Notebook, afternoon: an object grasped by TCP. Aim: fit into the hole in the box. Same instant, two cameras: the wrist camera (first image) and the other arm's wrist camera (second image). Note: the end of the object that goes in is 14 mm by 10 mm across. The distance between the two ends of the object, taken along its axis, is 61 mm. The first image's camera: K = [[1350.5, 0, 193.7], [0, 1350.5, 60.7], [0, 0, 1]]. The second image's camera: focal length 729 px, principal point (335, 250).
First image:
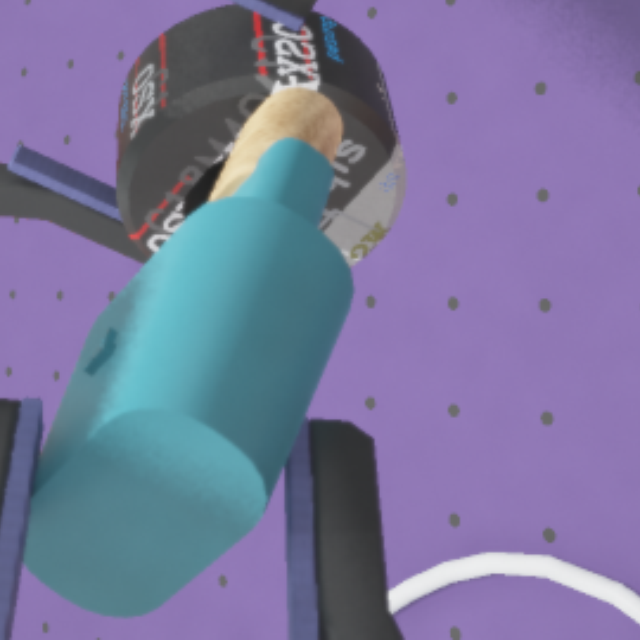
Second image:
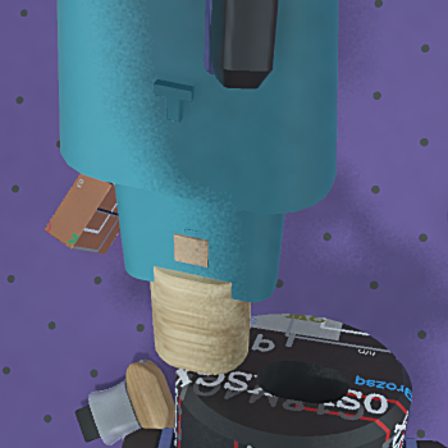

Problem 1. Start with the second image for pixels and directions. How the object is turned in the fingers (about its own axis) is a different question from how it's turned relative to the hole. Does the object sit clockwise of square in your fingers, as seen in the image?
Yes

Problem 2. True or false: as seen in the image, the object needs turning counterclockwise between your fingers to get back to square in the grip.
True

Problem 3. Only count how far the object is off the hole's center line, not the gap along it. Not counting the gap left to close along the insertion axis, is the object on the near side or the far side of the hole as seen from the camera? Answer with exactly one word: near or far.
far

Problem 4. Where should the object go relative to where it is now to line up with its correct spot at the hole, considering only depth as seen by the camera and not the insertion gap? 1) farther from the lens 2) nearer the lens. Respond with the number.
2

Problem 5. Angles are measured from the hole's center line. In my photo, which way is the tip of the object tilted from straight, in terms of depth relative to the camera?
Away from the camera

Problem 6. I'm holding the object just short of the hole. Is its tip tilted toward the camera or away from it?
Away from the camera.
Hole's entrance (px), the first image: (231, 197)
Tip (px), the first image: (291, 132)
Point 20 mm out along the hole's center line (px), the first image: (240, 313)
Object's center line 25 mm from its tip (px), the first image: (240, 256)
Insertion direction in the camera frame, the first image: [-0.03, -0.58, 0.81]
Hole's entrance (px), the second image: (303, 381)
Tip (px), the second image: (202, 346)
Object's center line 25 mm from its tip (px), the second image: (201, 220)
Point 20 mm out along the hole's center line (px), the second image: (314, 263)
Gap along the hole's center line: 4.6 mm
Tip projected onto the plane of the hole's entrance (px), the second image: (201, 372)
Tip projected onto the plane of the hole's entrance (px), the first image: (288, 108)

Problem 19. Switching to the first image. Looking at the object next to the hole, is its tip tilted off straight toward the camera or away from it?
Its tip is tilted off away from the camera.

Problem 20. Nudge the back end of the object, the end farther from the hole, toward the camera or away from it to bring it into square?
Away from it

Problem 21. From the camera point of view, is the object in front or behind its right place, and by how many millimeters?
In front, 13.3 mm
